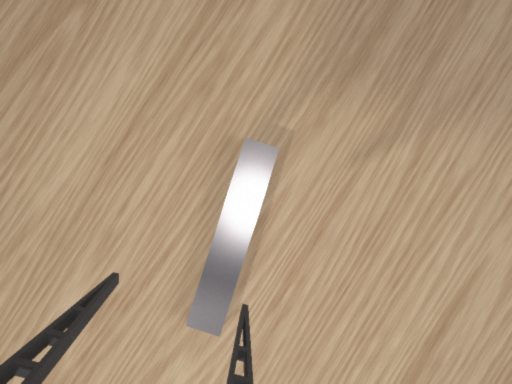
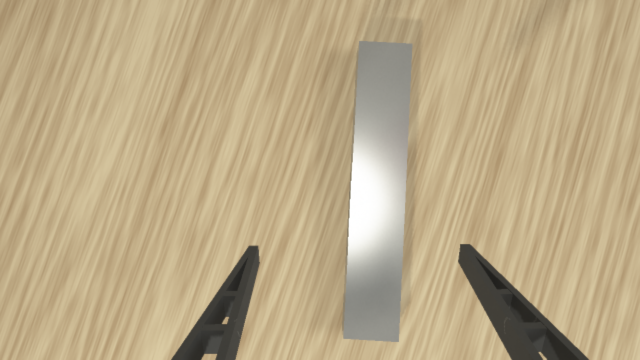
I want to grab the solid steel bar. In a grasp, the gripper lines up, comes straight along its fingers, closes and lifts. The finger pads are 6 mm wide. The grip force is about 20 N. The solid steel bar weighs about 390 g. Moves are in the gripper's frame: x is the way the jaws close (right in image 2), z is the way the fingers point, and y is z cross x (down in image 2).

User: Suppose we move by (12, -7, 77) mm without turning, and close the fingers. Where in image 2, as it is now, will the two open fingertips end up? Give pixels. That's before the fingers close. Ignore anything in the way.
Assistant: (308, 153) and (435, 151)

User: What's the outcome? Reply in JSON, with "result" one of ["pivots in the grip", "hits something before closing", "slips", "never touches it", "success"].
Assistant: {"result": "success"}

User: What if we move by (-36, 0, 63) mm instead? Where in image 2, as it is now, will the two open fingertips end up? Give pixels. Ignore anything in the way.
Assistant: (198, 178) and (332, 177)

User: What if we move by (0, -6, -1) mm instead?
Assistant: (257, 237) and (462, 235)

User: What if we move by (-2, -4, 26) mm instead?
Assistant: (262, 203) and (430, 201)
